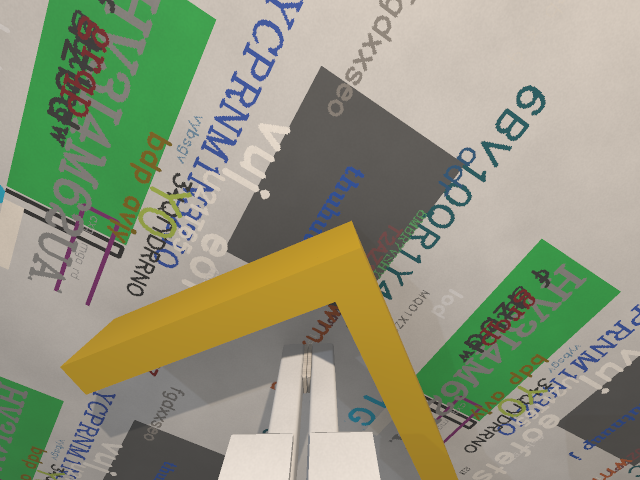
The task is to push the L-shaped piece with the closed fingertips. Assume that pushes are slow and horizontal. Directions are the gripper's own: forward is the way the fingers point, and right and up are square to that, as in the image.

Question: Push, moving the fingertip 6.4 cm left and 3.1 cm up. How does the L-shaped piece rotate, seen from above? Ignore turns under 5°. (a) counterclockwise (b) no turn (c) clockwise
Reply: c
